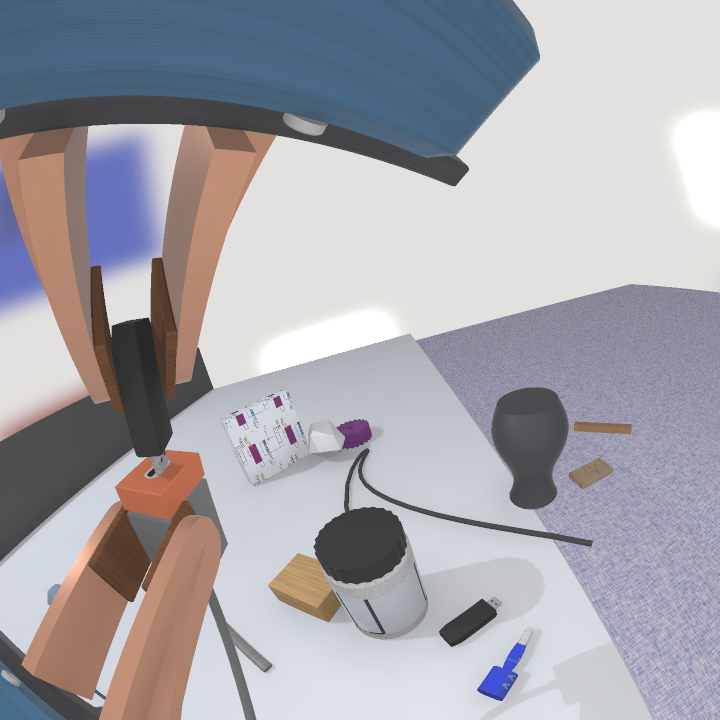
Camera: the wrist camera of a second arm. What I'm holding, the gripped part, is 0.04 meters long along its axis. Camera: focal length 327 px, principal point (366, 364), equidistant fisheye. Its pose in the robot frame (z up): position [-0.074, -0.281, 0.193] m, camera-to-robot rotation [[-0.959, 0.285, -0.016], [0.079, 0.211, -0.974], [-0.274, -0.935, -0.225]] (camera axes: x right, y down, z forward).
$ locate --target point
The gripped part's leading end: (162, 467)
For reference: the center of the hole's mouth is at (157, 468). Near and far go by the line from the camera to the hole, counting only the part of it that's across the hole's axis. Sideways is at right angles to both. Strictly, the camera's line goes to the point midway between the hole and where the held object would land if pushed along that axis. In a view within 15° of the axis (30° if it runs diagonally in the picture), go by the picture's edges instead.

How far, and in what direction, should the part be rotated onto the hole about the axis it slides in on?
18.9 degrees clockwise

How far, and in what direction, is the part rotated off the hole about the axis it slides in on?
18.9 degrees counterclockwise

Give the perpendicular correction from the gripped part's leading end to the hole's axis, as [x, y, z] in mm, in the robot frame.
[1.9, -0.1, 0.5]

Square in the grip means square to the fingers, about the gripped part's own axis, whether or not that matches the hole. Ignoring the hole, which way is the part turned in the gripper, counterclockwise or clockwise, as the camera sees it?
It's turned clockwise in the gripper.

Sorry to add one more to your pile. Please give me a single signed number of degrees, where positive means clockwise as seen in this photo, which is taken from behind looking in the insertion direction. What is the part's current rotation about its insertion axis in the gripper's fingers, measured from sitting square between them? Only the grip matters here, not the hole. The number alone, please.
24.7

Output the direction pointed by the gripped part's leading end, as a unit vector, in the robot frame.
[0.25, -0.04, -0.97]

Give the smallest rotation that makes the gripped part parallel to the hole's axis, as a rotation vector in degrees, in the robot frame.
[0, 1, 0]

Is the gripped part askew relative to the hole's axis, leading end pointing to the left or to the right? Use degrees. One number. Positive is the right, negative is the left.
-0.4

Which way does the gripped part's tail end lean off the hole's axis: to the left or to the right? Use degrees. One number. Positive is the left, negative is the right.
-0.4
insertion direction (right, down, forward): [0.03, 0.97, 0.26]
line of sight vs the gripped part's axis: 62.6 deg
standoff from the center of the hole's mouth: 0.1 cm
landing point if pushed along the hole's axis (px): (162, 469)
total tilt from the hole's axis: 0.5 deg
